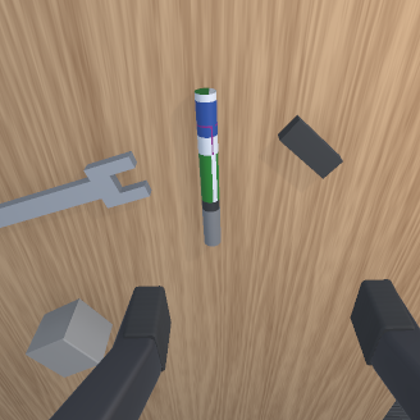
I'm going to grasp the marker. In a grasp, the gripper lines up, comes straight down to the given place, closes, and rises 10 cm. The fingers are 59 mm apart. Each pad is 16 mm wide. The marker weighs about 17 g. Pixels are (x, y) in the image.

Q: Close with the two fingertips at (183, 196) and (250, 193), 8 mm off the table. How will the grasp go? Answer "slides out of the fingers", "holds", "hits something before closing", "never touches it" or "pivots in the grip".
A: holds
